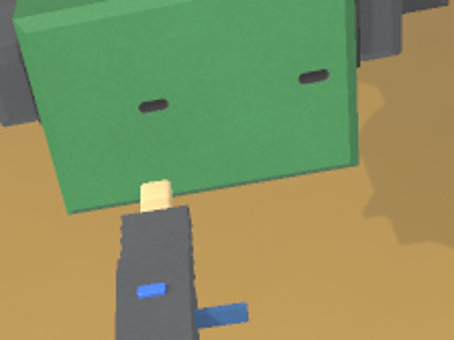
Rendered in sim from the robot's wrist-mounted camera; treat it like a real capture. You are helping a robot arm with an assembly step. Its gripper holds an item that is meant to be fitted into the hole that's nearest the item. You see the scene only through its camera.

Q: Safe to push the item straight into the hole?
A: No. Tilt the item's rear end 4° nearer to the camera, pivoting on its tip. Then push it straight in.

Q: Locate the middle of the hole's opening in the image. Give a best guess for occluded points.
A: [153, 106]

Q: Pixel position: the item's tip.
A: [155, 185]

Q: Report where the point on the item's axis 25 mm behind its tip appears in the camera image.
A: [158, 317]

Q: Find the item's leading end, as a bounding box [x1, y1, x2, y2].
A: [140, 179, 171, 191]

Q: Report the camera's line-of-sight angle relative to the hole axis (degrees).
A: 25°

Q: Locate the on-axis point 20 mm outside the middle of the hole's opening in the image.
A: [155, 176]

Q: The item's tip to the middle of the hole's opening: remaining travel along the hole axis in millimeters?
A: 22 mm

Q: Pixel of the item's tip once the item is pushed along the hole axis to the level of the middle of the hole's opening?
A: [154, 106]

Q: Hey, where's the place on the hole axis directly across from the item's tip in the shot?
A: [155, 186]

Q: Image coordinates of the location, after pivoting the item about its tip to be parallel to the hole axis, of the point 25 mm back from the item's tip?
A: [158, 304]
